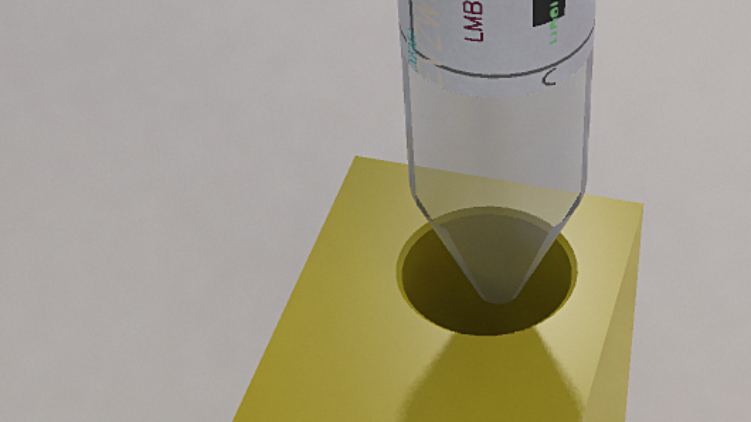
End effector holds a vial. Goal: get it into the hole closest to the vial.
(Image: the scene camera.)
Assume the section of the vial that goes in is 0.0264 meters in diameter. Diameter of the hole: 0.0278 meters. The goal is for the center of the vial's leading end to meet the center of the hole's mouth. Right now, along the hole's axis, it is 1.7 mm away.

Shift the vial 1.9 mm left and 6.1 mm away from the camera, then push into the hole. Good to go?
Yes. It's already straight, so go ahead.

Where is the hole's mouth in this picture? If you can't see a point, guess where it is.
[486, 268]

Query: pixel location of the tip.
[498, 289]

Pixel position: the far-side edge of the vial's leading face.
[498, 274]

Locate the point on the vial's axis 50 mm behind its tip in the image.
[496, 34]

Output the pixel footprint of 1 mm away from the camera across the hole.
4.4

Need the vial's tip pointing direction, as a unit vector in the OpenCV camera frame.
[0.02, 0.65, 0.76]

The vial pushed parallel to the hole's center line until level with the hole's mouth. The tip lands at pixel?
[498, 296]

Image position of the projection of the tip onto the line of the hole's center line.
[486, 261]

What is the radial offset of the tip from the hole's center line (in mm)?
6.4 mm
